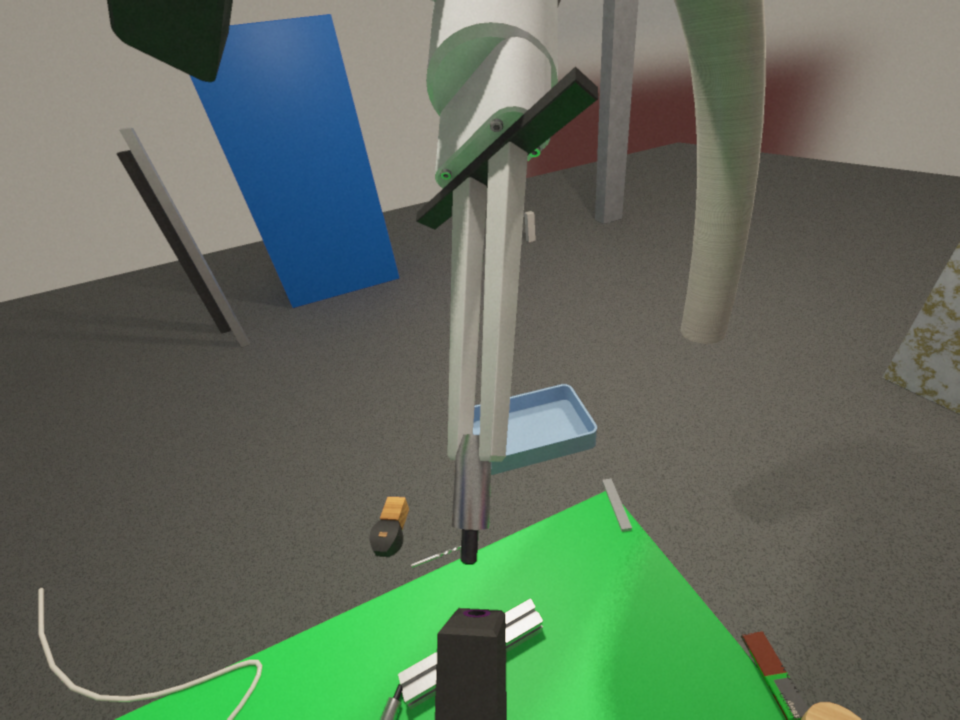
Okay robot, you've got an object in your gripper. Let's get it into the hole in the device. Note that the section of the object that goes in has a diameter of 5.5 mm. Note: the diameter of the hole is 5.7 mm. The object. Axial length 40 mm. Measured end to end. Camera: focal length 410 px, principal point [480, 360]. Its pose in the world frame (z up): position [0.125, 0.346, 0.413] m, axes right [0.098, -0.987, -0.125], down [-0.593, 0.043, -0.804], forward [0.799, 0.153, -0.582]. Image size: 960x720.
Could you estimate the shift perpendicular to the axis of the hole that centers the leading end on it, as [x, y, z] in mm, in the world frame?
[1.3, -2.4, -1.7]

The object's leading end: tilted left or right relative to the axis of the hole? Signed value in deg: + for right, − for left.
-2.2

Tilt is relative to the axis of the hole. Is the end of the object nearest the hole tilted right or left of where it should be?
left

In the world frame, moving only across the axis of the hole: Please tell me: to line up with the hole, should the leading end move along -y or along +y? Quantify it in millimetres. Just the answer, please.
2 mm -y

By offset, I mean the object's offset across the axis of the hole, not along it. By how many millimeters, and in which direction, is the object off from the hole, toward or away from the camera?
2 mm toward the camera

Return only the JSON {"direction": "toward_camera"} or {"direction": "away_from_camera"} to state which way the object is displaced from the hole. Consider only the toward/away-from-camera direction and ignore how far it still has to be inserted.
{"direction": "toward_camera"}

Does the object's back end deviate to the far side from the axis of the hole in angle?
No

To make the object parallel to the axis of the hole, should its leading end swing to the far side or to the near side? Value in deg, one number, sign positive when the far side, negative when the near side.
-2.9

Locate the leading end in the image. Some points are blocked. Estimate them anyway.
[468, 563]

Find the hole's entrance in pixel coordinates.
[476, 613]

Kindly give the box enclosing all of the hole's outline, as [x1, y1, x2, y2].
[467, 610, 485, 615]

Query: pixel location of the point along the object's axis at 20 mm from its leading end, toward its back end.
[471, 497]

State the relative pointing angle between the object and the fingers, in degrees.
0.0

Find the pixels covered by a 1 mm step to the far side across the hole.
0.9

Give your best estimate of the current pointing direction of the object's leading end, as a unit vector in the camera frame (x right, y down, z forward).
[-0.04, 0.97, -0.25]

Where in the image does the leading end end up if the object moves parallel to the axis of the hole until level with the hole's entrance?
[468, 614]
